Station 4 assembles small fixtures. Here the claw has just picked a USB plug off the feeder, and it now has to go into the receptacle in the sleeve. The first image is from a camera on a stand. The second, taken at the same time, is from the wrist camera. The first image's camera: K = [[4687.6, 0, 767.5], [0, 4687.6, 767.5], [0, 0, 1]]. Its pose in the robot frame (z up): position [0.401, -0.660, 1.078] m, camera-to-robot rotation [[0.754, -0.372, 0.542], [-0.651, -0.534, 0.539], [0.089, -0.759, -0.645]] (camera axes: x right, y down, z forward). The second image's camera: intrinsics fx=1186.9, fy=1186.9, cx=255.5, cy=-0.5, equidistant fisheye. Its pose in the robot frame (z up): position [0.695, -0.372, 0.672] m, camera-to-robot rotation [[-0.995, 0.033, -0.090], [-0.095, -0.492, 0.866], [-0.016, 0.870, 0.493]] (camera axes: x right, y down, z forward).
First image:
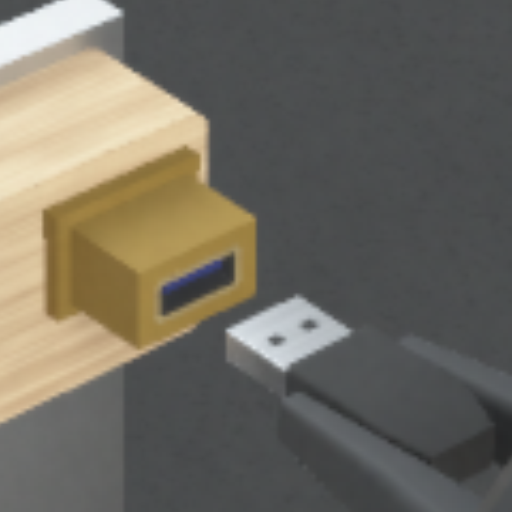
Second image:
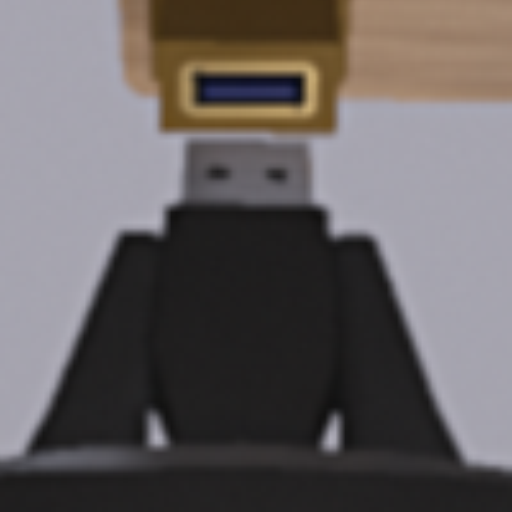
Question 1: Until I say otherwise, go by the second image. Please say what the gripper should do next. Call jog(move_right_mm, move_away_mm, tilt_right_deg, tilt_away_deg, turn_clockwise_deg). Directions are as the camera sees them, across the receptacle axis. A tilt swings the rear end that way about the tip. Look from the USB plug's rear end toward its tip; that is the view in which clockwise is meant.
jog(0.0, 0.0, 0, 0, 0)

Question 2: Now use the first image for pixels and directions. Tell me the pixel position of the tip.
(261, 326)

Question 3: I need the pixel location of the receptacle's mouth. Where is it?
(197, 284)

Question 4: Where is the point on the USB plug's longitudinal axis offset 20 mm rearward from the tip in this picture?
(371, 401)

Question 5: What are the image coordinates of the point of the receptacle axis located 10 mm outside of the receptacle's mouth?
(251, 320)

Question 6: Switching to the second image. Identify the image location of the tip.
(247, 156)

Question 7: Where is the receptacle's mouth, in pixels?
(248, 89)

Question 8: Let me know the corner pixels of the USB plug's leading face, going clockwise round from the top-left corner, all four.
(185, 136), (310, 138), (308, 175), (186, 173)

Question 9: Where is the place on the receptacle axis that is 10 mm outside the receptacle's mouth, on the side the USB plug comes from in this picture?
(248, 146)

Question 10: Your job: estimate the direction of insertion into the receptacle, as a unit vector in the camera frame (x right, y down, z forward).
[0.00, -0.49, 0.87]

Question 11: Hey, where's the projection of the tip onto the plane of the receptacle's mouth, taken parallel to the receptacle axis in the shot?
(248, 89)

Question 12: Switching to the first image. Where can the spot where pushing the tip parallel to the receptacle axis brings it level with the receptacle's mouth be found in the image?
(198, 284)
